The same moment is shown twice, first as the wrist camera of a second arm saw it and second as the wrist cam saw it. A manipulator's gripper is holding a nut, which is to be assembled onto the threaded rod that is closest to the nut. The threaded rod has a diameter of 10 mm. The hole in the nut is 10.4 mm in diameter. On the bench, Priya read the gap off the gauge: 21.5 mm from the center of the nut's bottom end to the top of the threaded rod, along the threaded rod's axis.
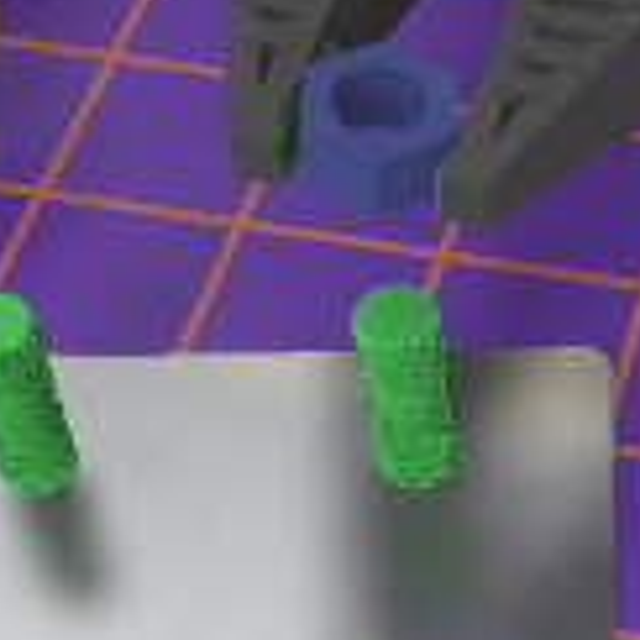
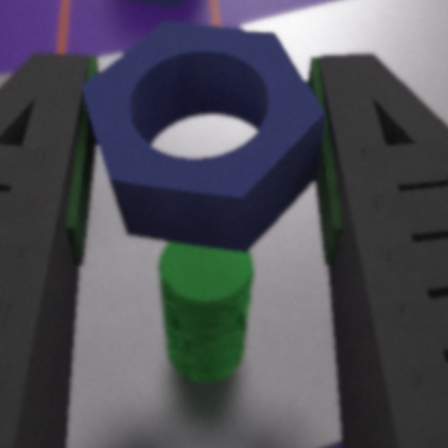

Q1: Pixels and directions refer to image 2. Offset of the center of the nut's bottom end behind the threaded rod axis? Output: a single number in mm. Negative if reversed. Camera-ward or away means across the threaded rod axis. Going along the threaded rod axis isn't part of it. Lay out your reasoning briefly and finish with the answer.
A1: Image 2: lower end at [208, 164], threaded rod at [206, 263]
Image 1: lower end at [380, 160], threaded rod at [395, 314]
Let g be the gap along the axis, d the offset away from image 2's camera, and s the offset to the right in image 2
s ≈ 0.1 mm
In image 2 it looks 8.3 mm out along the axis: 0.47 g + 0.88 d = 8.3
In image 1 it looks 16.3 mm out along the axis: 0.7 g - 0.64 d + 0.33 s = 16.3
Solving: g = 21.4 mm, d = -2.0 mm
Final answer: -2.0
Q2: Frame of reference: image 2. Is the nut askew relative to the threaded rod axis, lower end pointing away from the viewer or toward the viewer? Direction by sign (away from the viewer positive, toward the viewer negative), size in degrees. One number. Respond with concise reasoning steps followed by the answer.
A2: If it were straight, the nut would be seen about 35° from end-on
It's seen about 35° from end-on
Its tail end leans 35 - 35 = 0°
Final answer: 0
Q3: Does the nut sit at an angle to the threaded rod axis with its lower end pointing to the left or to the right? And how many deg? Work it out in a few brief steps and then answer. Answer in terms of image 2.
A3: Lower end at [208, 164]
10 mm back along its center line: [197, 88]
If it were straight, that would be at [209, 86]
The difference has a component of 11.8 px to the left
At about 13.79 px/mm, that's 11.8 / 13.79 = 0.9 mm
Its tail end leans asin(0.9 / 10) = 5° that way, so its lower end points to the right
Final answer: 5° right
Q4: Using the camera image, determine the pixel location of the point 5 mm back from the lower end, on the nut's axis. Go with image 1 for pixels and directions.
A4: [379, 125]
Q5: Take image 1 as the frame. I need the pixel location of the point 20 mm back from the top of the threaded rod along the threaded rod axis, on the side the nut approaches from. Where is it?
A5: [375, 183]
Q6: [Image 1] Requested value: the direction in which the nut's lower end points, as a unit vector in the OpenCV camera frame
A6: [-0.10, 0.57, 0.82]
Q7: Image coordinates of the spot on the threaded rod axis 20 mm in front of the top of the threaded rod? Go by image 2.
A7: [207, 154]
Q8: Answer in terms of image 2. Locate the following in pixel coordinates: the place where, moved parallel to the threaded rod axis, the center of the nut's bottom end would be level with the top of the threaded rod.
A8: [206, 280]
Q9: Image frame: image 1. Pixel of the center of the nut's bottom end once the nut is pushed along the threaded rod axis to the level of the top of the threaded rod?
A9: [401, 301]
